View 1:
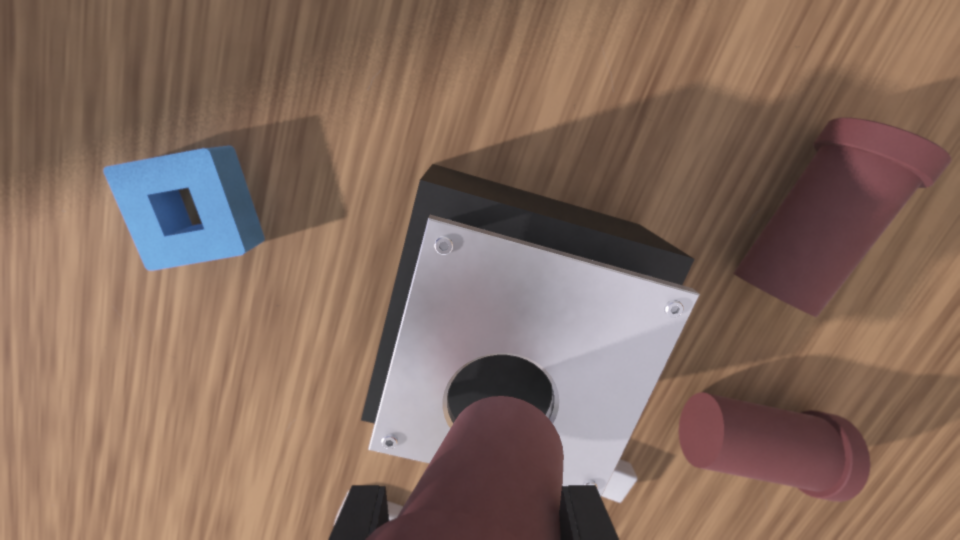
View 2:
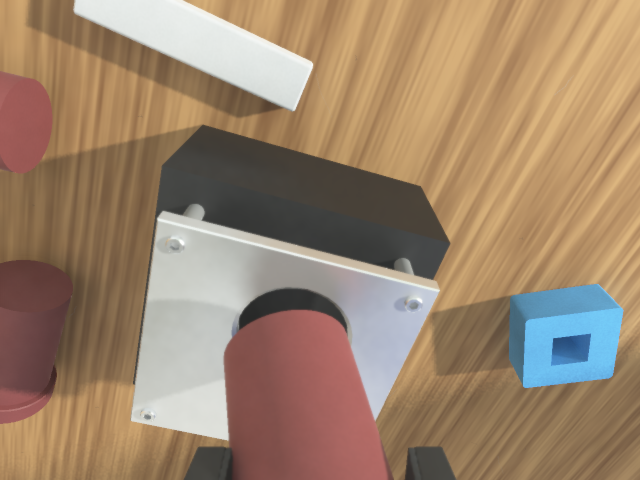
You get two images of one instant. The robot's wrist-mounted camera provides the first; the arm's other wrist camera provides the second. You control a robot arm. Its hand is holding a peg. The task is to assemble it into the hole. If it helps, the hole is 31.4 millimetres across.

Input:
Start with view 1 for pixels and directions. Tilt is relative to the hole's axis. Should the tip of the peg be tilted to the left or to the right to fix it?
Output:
The tip should be tilted to the left.
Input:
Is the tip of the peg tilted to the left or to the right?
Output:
The tip is tilted to the right.
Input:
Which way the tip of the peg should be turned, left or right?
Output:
It should be turned to the left.
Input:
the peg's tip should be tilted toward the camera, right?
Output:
yes
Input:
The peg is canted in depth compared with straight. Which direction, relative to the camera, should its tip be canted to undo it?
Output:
Toward the camera
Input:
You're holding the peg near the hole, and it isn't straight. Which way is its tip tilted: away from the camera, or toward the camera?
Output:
away
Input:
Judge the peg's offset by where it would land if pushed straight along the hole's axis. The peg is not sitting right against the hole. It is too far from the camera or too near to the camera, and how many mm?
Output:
Too far from the camera, by 5.9 mm.
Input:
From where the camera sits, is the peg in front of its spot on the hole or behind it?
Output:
behind
